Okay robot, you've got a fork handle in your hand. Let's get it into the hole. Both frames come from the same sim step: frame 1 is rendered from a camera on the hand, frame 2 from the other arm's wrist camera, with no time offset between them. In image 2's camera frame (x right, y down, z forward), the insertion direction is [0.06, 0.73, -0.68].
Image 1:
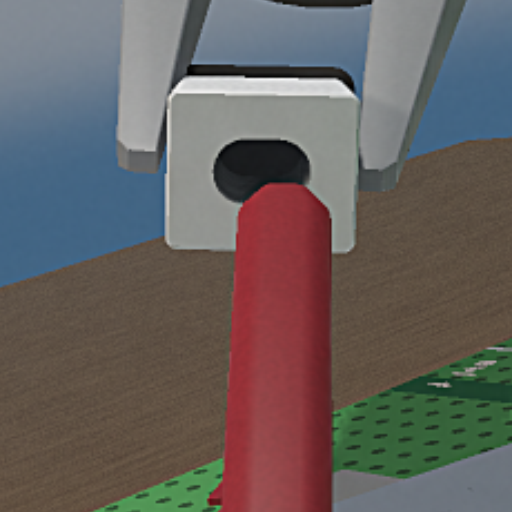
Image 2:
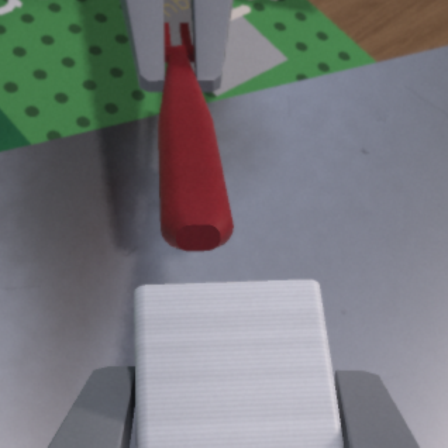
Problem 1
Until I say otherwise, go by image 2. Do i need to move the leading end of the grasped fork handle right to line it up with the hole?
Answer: Yes
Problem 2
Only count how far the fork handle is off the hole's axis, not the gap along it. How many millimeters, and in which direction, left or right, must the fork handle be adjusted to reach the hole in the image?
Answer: 2.8 mm, right
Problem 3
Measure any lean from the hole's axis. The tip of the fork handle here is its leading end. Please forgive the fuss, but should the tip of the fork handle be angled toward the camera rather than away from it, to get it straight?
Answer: No
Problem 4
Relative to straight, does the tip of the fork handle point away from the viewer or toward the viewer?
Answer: toward
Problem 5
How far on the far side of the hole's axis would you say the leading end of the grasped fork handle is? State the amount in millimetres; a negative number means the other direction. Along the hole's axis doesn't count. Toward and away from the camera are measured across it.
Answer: 1.2
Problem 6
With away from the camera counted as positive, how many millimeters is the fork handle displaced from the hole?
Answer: 1.2 mm
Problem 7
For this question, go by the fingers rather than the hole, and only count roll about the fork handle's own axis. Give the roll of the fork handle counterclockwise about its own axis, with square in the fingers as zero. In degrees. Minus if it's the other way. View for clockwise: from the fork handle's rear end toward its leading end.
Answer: -1
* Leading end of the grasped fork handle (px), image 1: (284, 197)
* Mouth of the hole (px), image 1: (261, 172)
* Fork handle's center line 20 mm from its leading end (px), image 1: (281, 311)
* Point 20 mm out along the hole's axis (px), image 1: (263, 190)
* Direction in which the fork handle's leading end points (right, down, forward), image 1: [0.06, -0.70, 0.71]
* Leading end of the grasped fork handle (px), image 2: (198, 238)
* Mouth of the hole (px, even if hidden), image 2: (223, 320)
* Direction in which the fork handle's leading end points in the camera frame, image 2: [0.05, 0.25, -0.97]
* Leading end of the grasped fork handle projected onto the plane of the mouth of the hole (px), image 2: (204, 326)
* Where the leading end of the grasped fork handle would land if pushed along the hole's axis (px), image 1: (282, 184)
